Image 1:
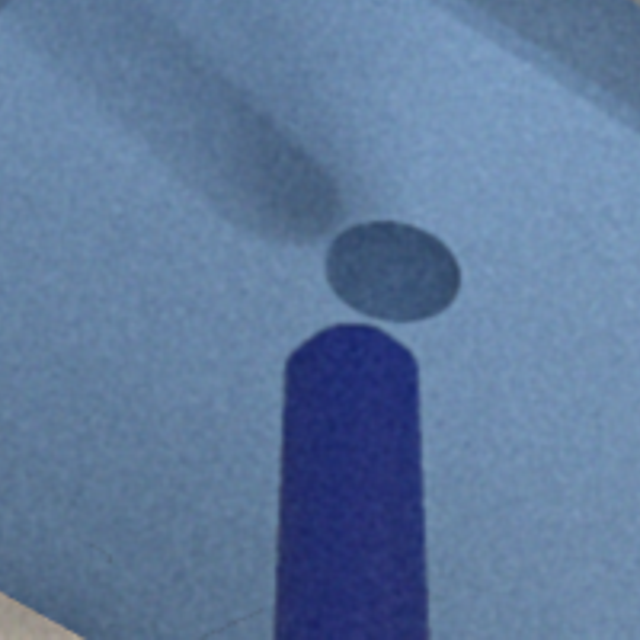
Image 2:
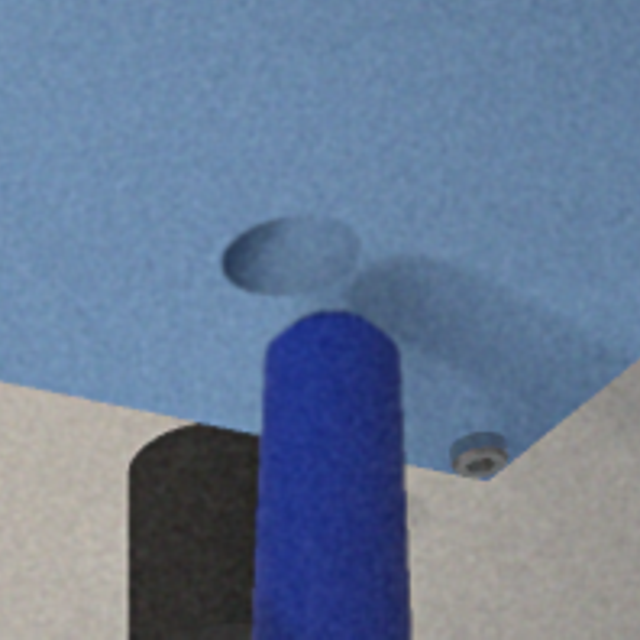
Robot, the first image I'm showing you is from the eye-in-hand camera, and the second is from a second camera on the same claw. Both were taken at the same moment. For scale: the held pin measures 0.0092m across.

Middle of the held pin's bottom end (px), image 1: x=351, y=351
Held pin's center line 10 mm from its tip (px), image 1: x=351, y=511
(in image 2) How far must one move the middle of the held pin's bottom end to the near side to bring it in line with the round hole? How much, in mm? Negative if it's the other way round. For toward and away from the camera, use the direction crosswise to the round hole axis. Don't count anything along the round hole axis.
0
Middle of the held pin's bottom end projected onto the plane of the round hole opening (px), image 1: x=361, y=273
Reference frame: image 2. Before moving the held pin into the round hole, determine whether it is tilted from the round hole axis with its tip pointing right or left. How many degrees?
7° right
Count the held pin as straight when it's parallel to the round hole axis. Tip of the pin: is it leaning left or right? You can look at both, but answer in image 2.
Right.
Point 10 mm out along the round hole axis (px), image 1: x=378, y=406
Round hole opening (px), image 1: x=392, y=272
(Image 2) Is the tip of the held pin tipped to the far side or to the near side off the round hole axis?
Far side
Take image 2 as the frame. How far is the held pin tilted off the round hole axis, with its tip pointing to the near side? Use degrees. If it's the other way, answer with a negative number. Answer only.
-5
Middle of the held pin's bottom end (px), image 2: x=332, y=339
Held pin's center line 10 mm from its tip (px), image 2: x=332, y=501
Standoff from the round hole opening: 6 mm
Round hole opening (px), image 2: x=291, y=256
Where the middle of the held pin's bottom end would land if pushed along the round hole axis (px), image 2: x=322, y=250
